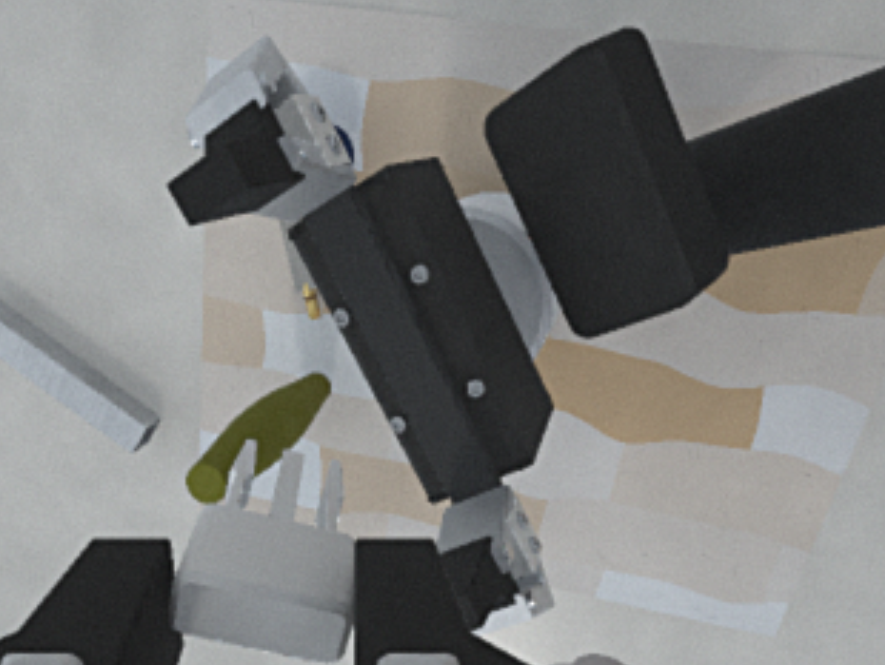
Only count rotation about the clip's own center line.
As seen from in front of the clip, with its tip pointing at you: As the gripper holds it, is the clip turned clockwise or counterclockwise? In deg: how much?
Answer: 14 degrees counterclockwise
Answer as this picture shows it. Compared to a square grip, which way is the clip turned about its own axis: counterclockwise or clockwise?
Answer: Clockwise
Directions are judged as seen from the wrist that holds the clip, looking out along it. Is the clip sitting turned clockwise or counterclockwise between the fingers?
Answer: Clockwise
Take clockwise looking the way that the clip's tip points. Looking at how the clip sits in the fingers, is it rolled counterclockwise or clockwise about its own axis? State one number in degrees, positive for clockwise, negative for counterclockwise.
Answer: 14
